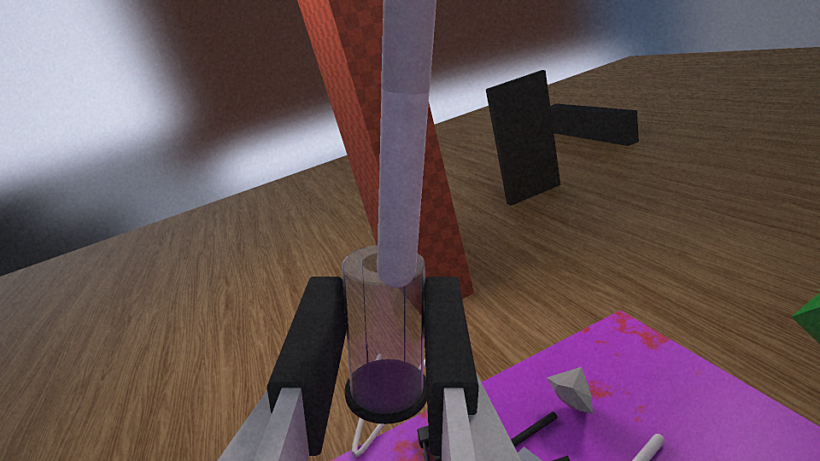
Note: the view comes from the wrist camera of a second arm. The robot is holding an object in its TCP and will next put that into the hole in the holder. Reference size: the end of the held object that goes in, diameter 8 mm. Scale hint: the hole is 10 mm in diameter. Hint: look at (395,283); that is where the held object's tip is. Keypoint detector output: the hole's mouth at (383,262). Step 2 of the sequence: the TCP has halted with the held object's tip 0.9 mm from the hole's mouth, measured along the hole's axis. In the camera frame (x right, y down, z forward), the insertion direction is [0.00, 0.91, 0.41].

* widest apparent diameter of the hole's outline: 43 px
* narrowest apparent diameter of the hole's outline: 20 px
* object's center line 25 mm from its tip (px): (401,173)
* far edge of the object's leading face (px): (395,278)
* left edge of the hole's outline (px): (362,262)
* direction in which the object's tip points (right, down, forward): [-0.06, 0.87, 0.49]
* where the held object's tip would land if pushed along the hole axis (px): (395,287)
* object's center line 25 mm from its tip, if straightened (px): (394,168)
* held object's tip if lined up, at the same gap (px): (383,258)
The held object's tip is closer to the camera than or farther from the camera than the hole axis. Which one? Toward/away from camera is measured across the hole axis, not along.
closer
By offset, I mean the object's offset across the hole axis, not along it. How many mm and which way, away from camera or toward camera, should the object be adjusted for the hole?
11 mm away from the camera.
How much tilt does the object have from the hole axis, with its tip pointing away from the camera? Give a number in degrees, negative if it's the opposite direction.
5
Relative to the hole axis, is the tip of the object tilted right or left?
left
